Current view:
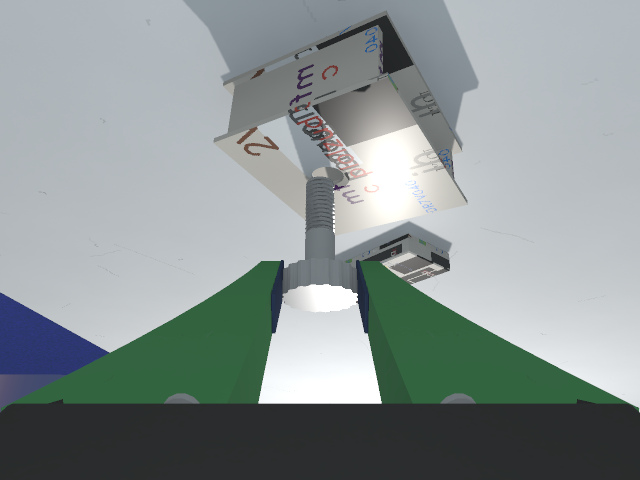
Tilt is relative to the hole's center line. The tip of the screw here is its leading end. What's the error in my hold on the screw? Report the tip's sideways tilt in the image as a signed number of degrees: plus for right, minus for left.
-2°

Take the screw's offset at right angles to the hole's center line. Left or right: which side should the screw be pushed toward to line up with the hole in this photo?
right

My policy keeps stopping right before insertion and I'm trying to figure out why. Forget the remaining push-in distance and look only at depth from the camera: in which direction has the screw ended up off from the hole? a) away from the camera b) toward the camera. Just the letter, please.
a

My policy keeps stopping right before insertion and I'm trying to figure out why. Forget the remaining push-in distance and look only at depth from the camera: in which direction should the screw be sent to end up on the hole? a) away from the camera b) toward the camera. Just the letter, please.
b

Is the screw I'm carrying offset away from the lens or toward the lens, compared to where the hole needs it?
It's offset away from the lens.
